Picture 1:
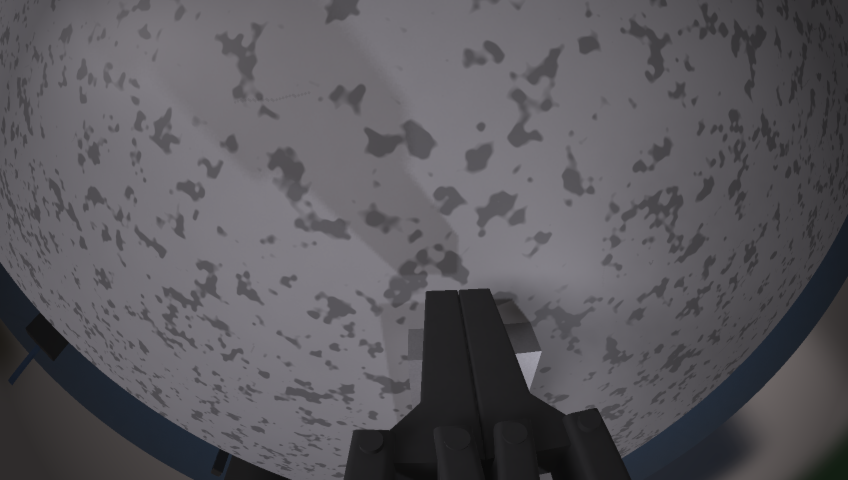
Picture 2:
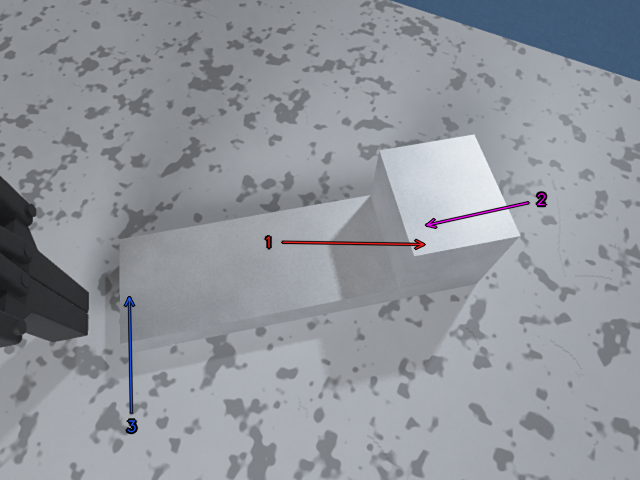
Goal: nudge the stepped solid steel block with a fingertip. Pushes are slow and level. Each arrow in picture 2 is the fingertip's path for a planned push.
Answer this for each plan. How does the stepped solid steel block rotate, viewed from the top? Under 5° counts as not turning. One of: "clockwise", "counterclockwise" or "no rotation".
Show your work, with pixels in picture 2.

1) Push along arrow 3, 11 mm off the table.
Center of mass: (346, 245)
Path: (131, 412) to (129, 297)
Looking along the push, its line passes 95 mm left of the center of mass.
Pushing on the left turns it clockwise.
Answer: clockwise
